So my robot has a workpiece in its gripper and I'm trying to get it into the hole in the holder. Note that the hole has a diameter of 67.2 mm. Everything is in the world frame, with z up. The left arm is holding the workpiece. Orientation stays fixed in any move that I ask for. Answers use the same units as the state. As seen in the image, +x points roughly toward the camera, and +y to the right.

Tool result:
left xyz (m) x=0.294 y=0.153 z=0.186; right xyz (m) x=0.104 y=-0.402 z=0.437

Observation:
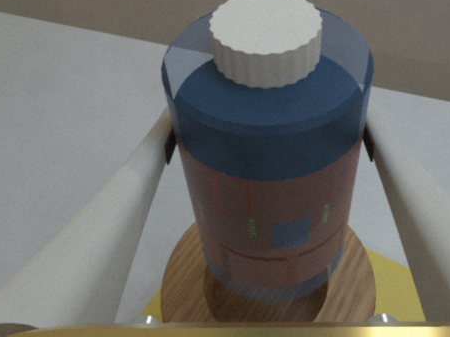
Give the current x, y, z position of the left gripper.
x=0.294 y=0.153 z=0.186

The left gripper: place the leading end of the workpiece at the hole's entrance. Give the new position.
x=0.291 y=0.147 z=0.140

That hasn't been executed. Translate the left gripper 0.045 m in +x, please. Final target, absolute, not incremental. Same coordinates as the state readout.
x=0.339 y=0.153 z=0.186
